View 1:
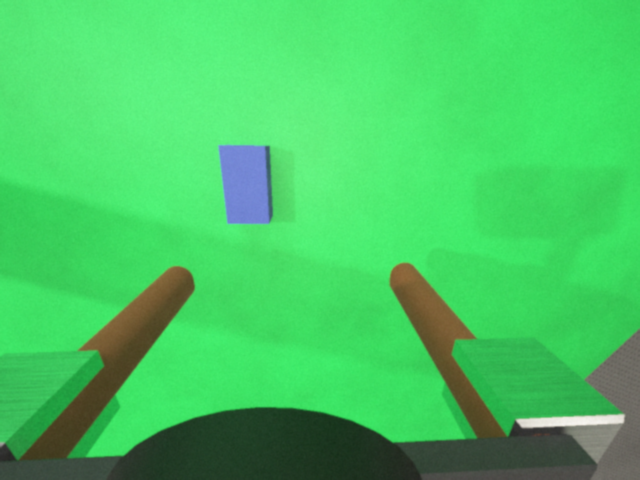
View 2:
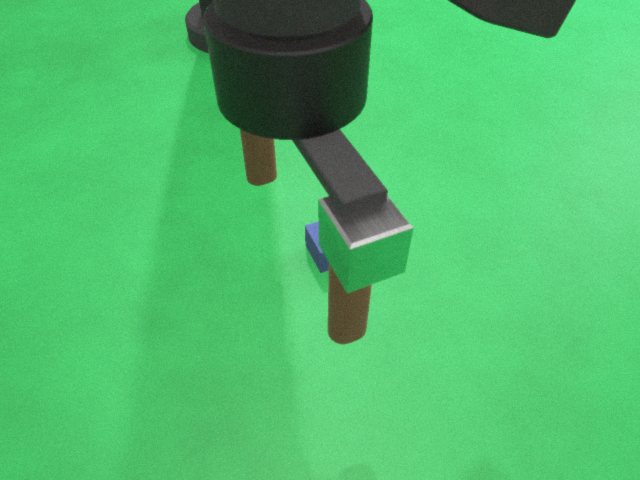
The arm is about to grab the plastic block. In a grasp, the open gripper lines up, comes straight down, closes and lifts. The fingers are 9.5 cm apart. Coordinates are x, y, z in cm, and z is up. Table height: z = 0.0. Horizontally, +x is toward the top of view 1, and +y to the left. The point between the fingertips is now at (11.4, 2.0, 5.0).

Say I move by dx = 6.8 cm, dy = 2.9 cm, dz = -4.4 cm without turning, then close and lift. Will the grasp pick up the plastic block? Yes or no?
No
